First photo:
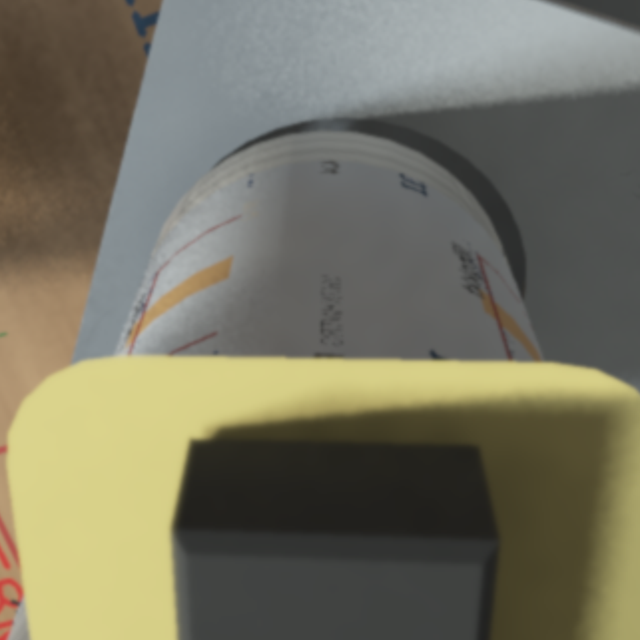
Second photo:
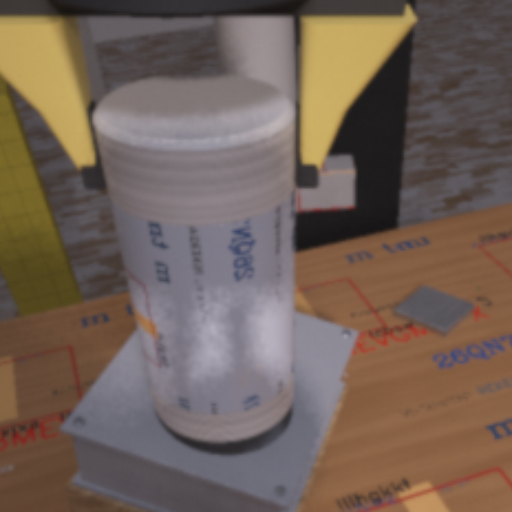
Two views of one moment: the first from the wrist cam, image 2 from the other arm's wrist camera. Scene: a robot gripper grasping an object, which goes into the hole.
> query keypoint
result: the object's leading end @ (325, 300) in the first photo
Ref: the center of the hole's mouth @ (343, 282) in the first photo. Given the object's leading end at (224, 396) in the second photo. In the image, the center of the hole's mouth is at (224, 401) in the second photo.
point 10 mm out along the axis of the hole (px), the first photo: (339, 314)
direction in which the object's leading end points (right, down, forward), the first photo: [0.10, -0.44, 0.89]
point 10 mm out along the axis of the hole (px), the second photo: (225, 385)
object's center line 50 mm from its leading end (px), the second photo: (213, 290)
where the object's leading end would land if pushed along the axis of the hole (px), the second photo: (223, 406)
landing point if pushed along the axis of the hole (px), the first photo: (327, 280)
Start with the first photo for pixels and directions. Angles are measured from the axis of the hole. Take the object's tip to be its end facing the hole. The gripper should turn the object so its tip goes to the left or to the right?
So the tip goes to the right.
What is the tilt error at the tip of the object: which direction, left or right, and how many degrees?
Left, 3°
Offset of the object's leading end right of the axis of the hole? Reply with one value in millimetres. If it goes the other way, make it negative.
-2.6
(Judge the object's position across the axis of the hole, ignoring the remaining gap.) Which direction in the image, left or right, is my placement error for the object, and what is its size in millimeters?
Left, 2.6 mm
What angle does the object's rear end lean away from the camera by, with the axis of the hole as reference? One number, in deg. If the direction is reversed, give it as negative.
-8
